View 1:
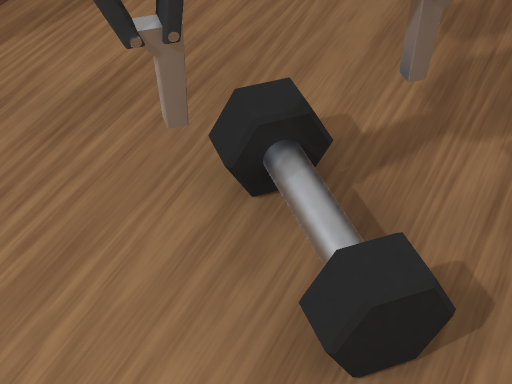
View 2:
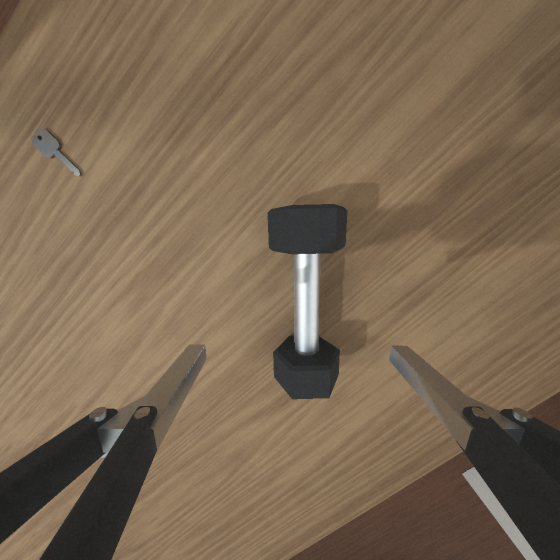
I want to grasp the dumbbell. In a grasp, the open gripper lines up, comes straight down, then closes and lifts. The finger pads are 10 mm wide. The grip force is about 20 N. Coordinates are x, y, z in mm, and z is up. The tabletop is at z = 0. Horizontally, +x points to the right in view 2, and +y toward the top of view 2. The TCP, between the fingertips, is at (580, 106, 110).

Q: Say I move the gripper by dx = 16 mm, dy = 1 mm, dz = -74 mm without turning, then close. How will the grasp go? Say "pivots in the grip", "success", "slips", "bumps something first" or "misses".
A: slips

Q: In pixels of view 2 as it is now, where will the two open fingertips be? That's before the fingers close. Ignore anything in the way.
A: (250, 303) and (365, 304)

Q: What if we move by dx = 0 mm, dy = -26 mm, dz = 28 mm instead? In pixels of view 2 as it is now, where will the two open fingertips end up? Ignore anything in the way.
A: (190, 436) and (414, 436)

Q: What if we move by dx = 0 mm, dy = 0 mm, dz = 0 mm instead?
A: (206, 353) and (390, 354)

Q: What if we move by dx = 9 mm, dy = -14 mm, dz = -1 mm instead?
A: (224, 372) and (400, 373)

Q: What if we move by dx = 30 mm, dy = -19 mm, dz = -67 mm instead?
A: (265, 327) and (381, 328)

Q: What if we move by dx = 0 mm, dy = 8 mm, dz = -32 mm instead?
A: (220, 316) and (368, 317)

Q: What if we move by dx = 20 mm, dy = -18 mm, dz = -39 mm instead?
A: (249, 342) and (385, 343)

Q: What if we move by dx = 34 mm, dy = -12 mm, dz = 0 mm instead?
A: (266, 370) and (444, 371)

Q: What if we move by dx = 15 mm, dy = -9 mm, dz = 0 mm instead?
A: (233, 366) and (413, 366)
